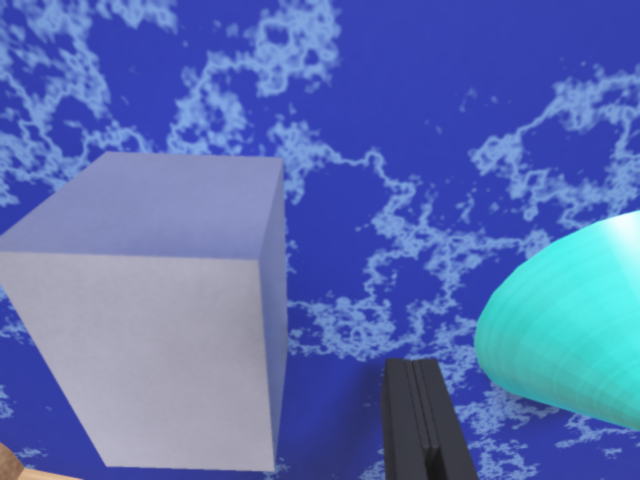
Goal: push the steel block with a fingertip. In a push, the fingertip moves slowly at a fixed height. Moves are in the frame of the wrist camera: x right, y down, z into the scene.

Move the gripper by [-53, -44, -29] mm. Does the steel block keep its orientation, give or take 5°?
No.

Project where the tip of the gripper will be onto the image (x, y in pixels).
[190, 226]

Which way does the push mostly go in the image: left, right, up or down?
left

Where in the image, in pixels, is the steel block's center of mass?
[192, 315]
